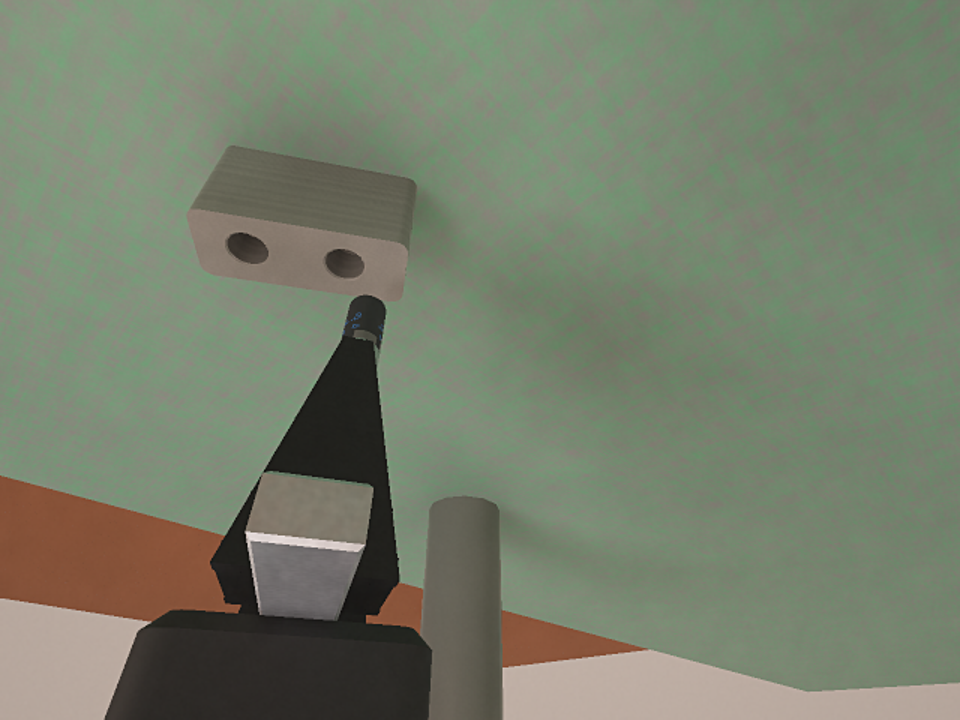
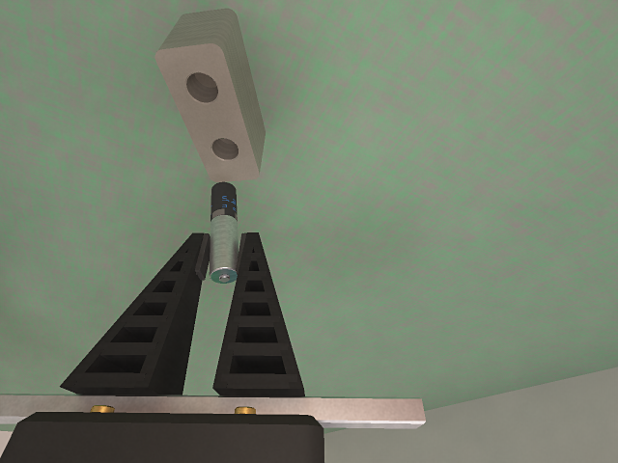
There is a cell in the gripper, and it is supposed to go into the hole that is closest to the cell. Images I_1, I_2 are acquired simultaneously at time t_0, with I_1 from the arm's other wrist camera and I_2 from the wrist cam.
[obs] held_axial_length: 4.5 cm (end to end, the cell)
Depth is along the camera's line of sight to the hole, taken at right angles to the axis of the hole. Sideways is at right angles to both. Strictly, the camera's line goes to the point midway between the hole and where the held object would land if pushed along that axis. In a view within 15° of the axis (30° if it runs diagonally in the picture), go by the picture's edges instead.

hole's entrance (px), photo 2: (225, 150)
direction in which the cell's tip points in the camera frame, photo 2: [-0.16, -0.77, 0.62]
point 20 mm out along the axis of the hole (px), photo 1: (332, 312)
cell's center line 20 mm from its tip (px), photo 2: (224, 225)
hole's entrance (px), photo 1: (344, 265)
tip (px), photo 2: (223, 190)
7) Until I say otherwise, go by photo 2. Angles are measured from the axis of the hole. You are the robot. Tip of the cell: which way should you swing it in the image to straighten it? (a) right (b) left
a
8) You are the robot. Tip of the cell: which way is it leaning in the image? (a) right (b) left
b
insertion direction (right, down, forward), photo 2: [0.02, -0.78, 0.62]
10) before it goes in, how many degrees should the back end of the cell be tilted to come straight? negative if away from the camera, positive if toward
-4°
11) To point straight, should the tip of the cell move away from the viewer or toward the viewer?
toward
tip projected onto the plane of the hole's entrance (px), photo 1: (375, 272)
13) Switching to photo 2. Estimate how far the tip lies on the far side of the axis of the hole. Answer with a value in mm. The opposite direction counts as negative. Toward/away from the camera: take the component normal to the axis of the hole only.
8.6
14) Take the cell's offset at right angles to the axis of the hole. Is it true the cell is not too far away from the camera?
No
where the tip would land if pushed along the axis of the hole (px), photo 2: (229, 166)
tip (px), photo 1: (367, 309)
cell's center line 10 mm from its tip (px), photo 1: (363, 330)
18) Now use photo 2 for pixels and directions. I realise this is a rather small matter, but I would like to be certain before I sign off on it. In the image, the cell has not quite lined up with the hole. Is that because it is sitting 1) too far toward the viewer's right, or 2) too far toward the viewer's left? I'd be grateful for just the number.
1
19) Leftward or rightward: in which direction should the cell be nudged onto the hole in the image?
Leftward
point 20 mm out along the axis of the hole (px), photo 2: (217, 181)
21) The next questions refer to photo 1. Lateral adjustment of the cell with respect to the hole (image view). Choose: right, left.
Left
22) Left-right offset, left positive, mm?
-9.3 mm
